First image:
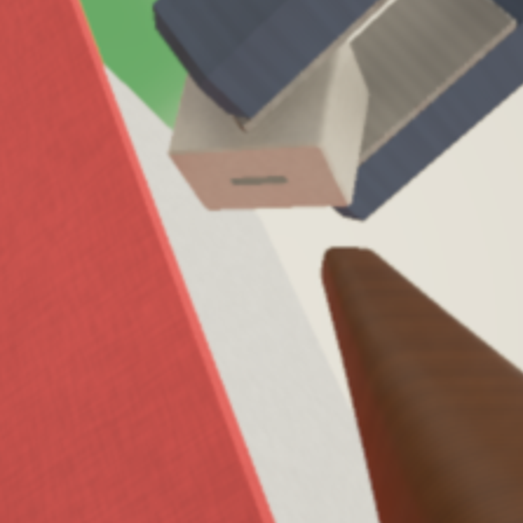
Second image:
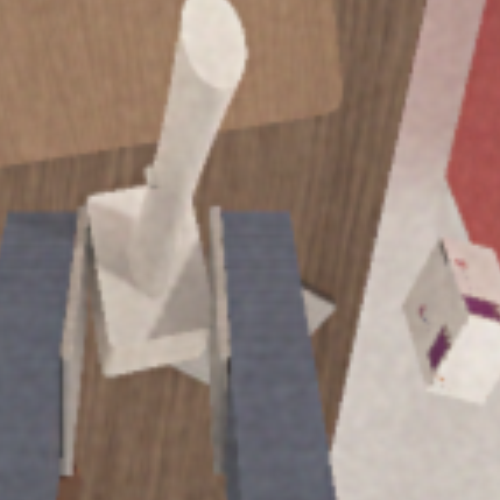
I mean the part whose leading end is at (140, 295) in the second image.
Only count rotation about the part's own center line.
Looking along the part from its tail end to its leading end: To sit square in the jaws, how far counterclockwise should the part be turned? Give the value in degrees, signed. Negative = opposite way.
-12
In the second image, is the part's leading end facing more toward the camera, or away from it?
Away
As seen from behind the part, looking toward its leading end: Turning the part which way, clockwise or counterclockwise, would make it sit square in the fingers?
Clockwise
